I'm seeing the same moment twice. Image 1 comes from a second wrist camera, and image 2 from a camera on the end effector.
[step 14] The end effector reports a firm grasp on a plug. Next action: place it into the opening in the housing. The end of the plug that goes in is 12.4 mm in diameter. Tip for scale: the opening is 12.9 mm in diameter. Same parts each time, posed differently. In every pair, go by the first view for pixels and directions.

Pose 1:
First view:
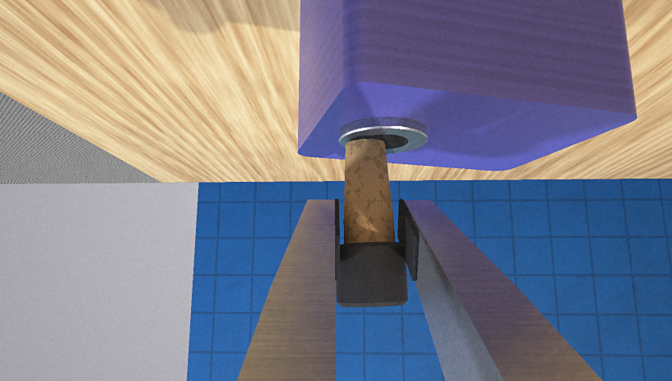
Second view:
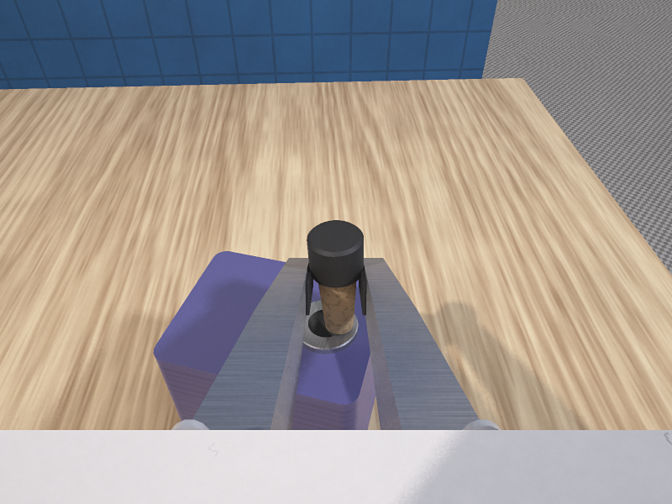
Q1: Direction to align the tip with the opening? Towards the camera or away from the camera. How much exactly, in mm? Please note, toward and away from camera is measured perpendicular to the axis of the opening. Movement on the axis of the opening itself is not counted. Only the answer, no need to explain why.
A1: away, 1.3 mm

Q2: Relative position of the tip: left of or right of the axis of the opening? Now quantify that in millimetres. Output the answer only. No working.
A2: left, 4.6 mm

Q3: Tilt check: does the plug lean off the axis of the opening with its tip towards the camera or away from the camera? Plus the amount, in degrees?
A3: towards, 2°
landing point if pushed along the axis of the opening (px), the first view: (365, 141)
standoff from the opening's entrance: 0.9 mm

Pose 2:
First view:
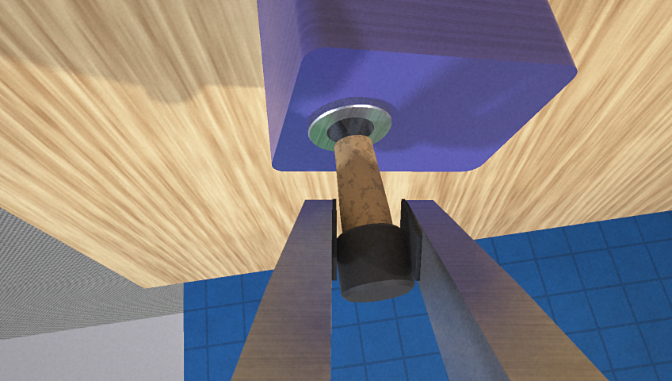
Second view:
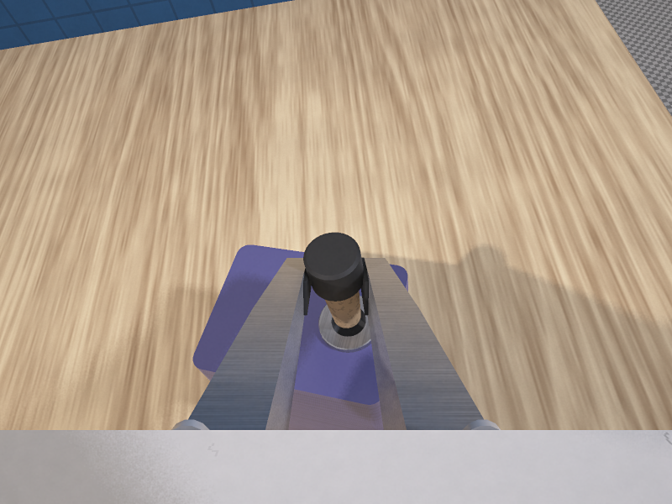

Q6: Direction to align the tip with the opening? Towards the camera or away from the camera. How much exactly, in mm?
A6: away, 0.2 mm

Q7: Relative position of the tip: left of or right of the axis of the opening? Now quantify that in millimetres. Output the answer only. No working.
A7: right, 0.1 mm

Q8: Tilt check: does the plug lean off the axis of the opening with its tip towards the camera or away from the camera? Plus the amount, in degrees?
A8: 0°
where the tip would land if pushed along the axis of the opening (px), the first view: (350, 130)
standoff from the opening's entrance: 4.6 mm

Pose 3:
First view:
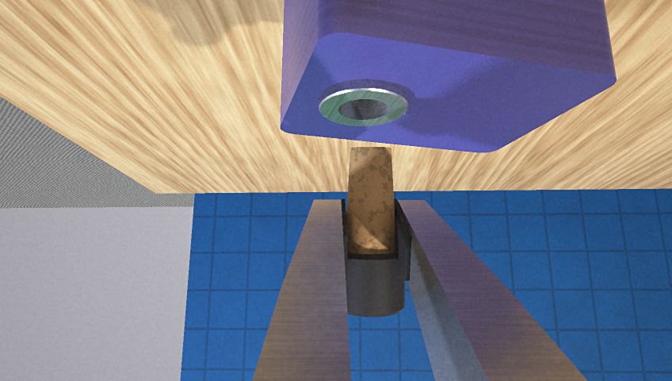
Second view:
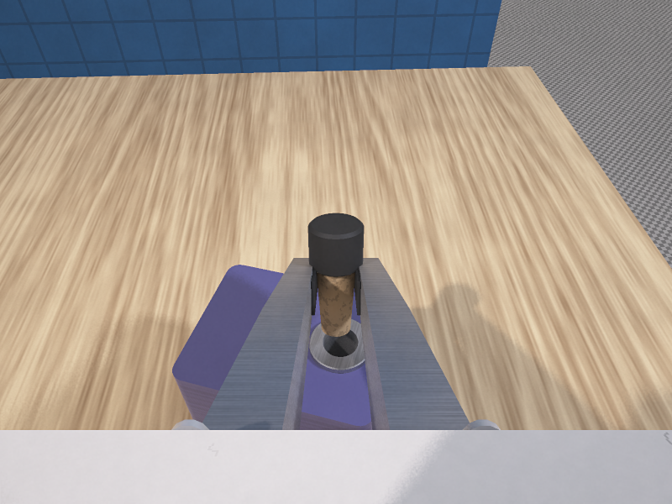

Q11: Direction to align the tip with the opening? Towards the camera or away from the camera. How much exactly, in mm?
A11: away, 1.3 mm

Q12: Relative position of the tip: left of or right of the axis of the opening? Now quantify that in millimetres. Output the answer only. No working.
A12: right, 1.7 mm

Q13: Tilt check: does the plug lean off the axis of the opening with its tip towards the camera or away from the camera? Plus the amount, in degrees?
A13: towards, 17°
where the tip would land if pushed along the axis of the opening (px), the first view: (370, 107)
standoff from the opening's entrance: 10.8 mm

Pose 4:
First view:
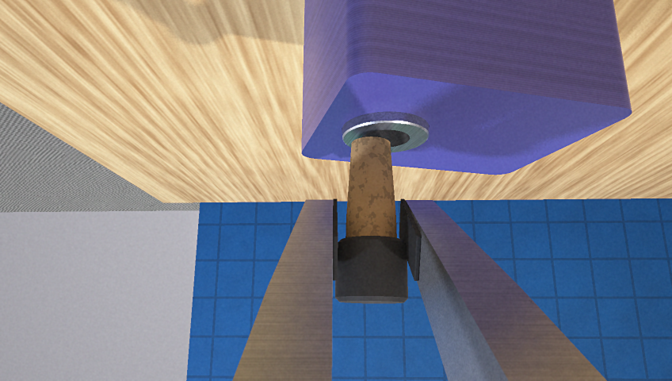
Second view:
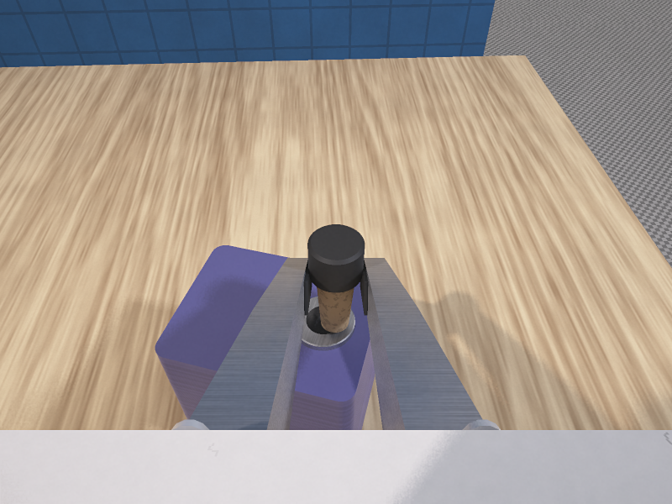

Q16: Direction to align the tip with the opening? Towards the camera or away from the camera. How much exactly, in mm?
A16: away, 2.5 mm

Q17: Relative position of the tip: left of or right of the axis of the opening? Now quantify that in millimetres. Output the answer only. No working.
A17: left, 3.8 mm

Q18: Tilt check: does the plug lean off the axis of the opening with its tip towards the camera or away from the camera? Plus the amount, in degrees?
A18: 0°
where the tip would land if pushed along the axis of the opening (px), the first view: (370, 136)
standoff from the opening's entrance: 2.1 mm
